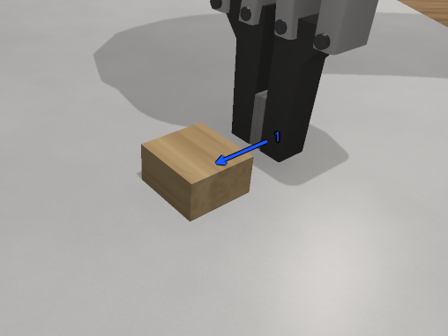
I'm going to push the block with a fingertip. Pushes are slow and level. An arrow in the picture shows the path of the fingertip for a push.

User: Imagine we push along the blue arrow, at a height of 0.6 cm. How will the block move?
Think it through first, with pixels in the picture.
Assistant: The push goes from (266, 141) to (217, 162).
In the picture, it goes mostly left.
The center of mass is at (195, 168).
The push's line passes through the center of mass.
Pushing left, through the center of mass, slides it with almost no turn.
Answer: It slides along with almost no turn.
